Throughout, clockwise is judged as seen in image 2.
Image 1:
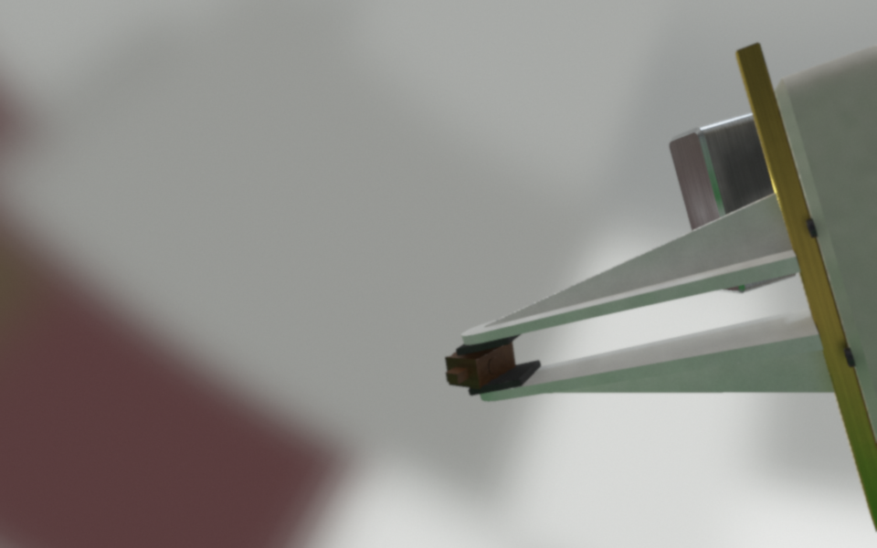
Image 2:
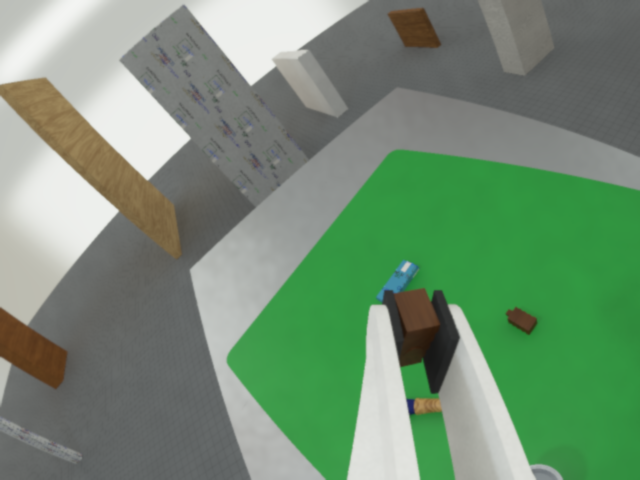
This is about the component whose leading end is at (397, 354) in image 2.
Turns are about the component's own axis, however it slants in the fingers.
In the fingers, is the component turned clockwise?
no
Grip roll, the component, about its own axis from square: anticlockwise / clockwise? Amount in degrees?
12 degrees anticlockwise
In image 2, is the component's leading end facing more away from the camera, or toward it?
away
